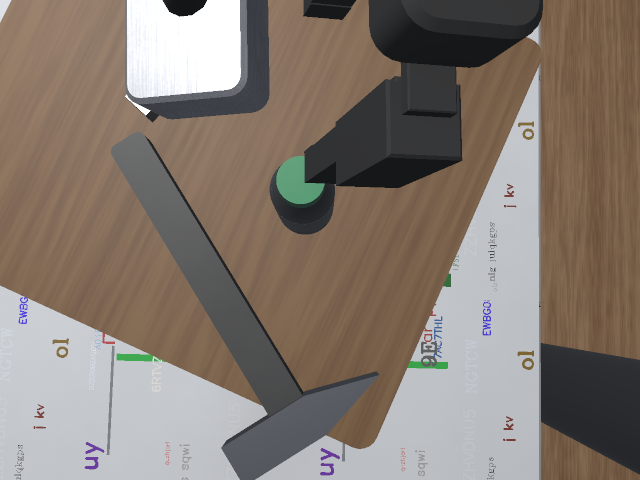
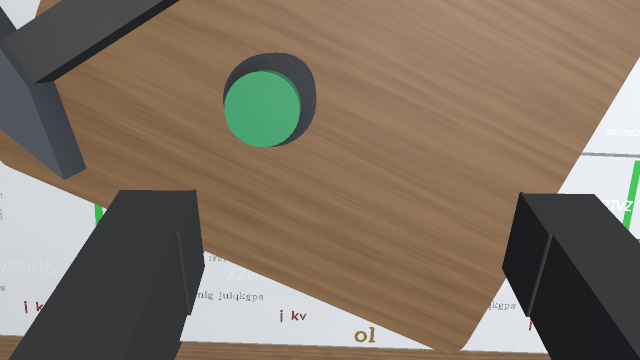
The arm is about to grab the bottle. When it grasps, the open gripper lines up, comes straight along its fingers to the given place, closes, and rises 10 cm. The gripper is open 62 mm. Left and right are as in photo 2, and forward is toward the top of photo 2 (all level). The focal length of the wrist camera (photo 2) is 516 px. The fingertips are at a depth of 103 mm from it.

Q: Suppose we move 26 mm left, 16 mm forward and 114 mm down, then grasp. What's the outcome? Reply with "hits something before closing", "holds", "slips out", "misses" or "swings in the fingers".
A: holds
